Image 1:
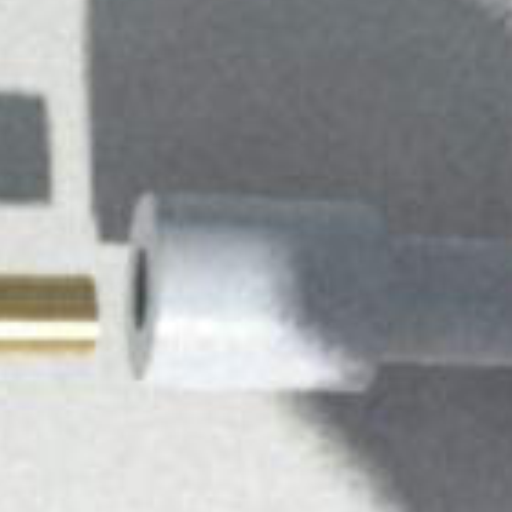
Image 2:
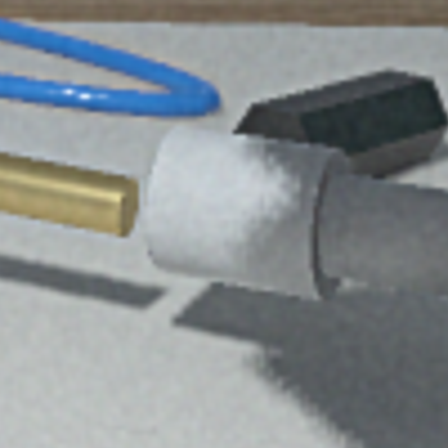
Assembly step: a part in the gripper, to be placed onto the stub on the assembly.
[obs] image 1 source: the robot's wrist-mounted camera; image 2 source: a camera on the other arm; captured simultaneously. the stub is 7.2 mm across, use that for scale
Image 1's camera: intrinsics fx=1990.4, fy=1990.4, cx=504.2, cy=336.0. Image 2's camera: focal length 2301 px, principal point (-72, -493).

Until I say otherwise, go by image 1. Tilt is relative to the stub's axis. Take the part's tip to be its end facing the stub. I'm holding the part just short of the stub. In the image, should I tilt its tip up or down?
Down

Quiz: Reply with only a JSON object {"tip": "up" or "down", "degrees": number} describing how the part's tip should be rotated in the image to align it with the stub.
{"tip": "down", "degrees": 2}

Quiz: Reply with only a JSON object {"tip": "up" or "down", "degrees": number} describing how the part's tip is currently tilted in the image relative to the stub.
{"tip": "up", "degrees": 2}

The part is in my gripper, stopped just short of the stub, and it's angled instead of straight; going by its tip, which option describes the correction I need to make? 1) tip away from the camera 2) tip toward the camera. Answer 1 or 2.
2

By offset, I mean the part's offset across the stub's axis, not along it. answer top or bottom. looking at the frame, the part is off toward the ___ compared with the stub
top

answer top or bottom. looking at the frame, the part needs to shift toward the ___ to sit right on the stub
bottom

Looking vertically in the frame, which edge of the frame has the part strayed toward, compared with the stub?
The top edge

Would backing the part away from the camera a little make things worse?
No

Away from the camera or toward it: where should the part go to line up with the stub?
Away from it
